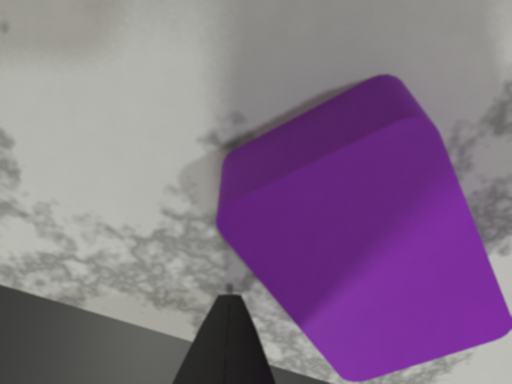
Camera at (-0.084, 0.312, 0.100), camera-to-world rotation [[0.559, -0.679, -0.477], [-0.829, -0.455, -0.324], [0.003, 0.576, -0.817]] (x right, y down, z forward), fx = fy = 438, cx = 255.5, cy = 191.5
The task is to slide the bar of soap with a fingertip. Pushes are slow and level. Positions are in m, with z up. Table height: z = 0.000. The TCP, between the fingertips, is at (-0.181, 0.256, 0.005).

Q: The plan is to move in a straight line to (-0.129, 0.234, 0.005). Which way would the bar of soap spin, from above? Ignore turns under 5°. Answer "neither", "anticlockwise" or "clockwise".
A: anticlockwise

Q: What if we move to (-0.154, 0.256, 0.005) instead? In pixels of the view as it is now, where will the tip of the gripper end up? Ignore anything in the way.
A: (278, 254)
